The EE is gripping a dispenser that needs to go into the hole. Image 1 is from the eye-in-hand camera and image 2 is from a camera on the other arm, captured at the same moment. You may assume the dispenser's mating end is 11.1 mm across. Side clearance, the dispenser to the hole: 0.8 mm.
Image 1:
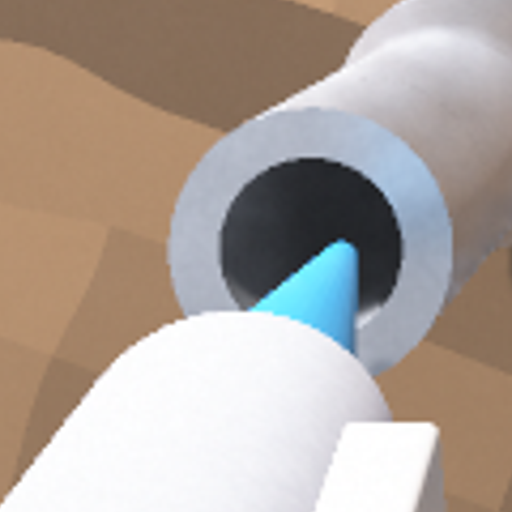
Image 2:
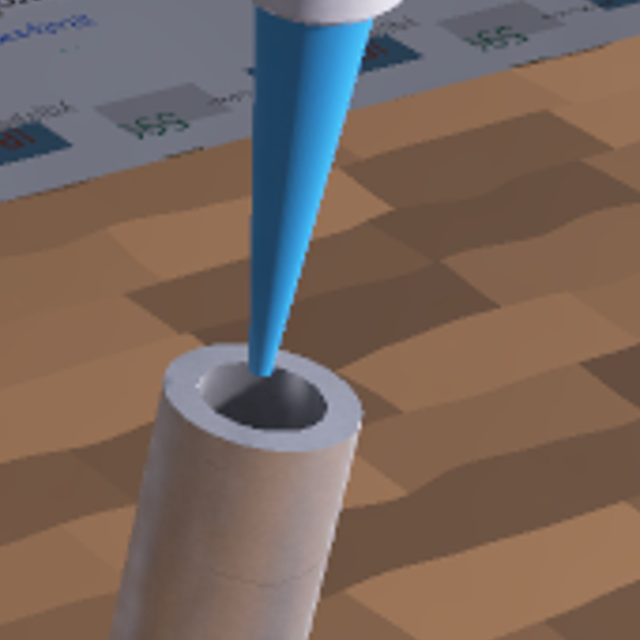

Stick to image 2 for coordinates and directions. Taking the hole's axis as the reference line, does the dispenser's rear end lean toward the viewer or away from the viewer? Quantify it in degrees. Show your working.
If it were straight, the dispenser would be seen about 59° from end-on
It's seen about 53° from end-on
Its rear end leans 59 - 53 = 6° toward the viewer, so its tip points away from the viewer
Answer: 6° toward

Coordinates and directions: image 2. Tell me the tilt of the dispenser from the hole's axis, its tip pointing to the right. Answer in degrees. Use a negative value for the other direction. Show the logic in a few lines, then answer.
Tip at [260, 370]
30 mm back along its center line: [298, 115]
If it were straight, that would be at [321, 103]
The difference has a component of 19.6 px to the left
At about 10.99 px/mm, that's 19.6 / 10.99 = 1.8 mm
Its rear end leans asin(1.8 / 30) = 3° that way, so its tip points to the right
Answer: 3

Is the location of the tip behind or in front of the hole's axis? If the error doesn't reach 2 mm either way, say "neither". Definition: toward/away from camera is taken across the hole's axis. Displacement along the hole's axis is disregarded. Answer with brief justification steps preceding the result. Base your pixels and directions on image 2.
Image 2: tip at [260, 370], hole at [262, 396]
Image 1: tip at [341, 258], hole at [310, 249]
Let g be the gap along the axis, d the offset away from image 2's camera, and s the offset to the right in image 2
s ≈ -0.8 mm
In image 2 it looks 2.5 mm out along the axis: 0.86 g + 0.52 d = 2.5
In image 1 it looks -1.1 mm out along the axis: 0.31 g + 0.9 d - 0.3 s = -1.1
Solving: g = 4.8 mm, d = -3.1 mm
Answer: In front

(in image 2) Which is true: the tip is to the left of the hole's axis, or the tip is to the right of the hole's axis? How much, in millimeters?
0.8 mm left
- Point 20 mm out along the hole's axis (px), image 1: [229, 318]
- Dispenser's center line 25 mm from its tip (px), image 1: [291, 359]
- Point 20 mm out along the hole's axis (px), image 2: [302, 224]
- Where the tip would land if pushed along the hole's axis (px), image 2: [250, 410]
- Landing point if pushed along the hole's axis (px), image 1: [357, 243]

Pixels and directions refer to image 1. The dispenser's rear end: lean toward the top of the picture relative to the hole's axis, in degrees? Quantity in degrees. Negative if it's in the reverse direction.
-1

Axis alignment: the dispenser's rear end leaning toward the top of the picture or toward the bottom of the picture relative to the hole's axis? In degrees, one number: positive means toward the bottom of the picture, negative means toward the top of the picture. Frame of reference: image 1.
1
